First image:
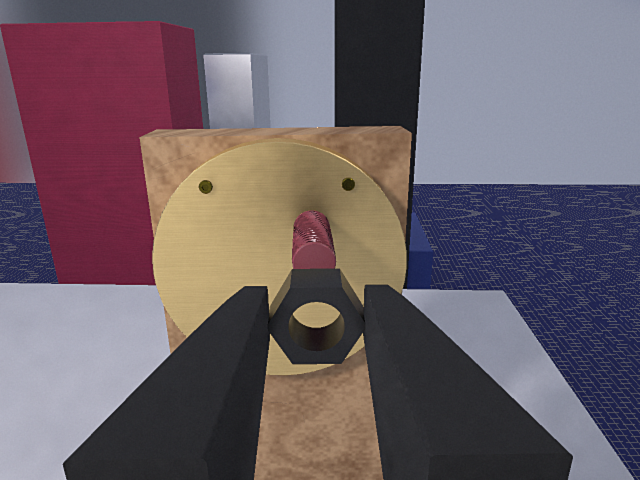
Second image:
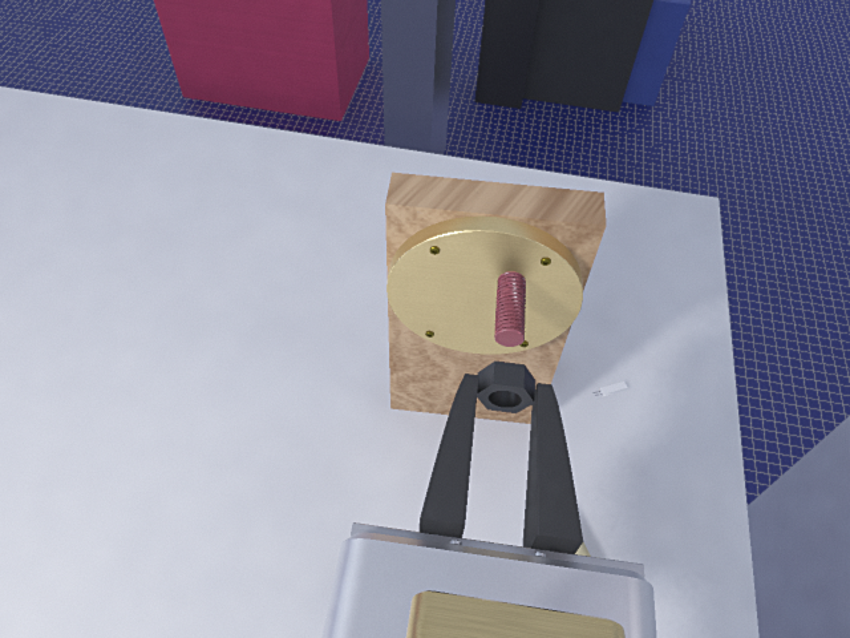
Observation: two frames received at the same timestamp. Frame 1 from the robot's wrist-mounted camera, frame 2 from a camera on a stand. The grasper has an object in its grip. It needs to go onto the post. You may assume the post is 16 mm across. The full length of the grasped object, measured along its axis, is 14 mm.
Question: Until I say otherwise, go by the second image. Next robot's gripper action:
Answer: Move the object 0.0007 m right and 0.0067 m towards the camera. Then push it straight on.
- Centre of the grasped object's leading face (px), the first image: (316, 305)
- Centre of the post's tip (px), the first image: (314, 263)
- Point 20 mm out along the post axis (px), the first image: (316, 288)
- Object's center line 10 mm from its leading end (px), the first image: (316, 320)
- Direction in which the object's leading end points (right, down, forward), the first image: [-0.01, -0.36, 0.93]
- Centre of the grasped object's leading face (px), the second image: (506, 375)
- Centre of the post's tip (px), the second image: (509, 339)
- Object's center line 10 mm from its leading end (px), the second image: (505, 392)
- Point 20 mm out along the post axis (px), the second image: (508, 371)
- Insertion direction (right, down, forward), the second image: [0.11, -0.80, 0.59]
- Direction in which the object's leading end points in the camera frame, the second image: [0.13, -0.79, 0.59]
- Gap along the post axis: 0.0182 m
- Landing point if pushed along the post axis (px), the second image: (507, 346)
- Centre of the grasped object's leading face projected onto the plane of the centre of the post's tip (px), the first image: (314, 280)
